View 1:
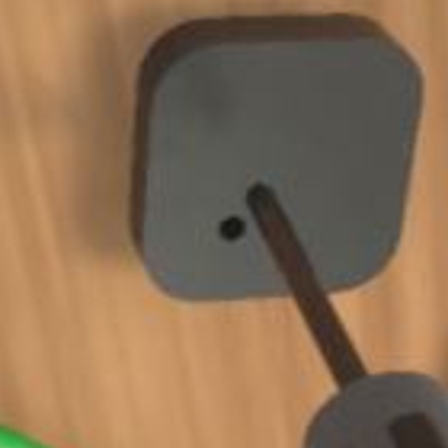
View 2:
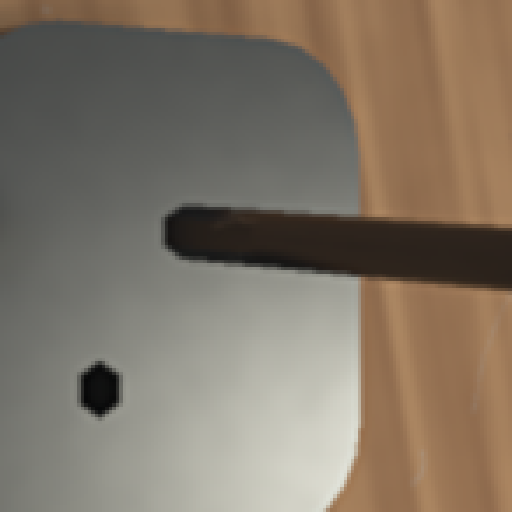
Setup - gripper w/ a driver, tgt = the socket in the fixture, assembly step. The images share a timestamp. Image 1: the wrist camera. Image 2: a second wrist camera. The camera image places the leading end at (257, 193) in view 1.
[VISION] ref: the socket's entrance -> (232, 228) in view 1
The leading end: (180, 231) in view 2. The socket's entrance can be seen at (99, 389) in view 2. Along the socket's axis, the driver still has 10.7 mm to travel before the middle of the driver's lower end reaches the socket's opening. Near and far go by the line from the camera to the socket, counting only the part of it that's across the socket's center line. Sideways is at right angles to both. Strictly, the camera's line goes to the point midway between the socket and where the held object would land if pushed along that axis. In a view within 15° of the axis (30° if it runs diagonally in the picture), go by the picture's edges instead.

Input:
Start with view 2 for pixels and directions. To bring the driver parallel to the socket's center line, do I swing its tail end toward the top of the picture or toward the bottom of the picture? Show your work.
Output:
Leading end at (180, 231)
30 mm back along its center line: (494, 257)
If it were straight, that would be at (494, 212)
The difference has a component of 45.6 px toward the bottom of the picture
At about 18.01 px/mm, that's 45.6 / 18.01 = 2.5 mm
Its tail end leans asin(2.5 / 30) = 5° that way, so its leading end points toward the top of the picture
Final answer: Up

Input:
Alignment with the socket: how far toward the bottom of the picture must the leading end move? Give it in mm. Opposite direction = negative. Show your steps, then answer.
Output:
Leading end at (180, 231), socket at (99, 389)
Gap along the axis ≈ 10.7 mm
Pushed straight in, it lands at (91, 237)
Its miss has a component of 152.2 px toward the top of the picture
Scale that way ≈ 14.24 px/mm
Offset = 152.2 / 14.24 = 10.7 mm
Final answer: +10.7

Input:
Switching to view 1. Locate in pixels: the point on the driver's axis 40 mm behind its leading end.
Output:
(367, 408)

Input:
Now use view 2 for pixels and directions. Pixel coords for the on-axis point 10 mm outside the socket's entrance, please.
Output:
(182, 392)

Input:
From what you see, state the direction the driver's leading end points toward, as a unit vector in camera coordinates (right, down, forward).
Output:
[-0.54, -0.08, 0.84]

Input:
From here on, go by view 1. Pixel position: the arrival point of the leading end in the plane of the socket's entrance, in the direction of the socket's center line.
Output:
(234, 154)

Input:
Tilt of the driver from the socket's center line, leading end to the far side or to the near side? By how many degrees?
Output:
Near side, 4°

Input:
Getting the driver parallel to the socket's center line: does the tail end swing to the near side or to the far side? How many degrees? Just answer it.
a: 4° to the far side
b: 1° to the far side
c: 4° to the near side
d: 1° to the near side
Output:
c

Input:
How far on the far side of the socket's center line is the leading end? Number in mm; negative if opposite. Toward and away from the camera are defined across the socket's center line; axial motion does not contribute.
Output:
-9.5
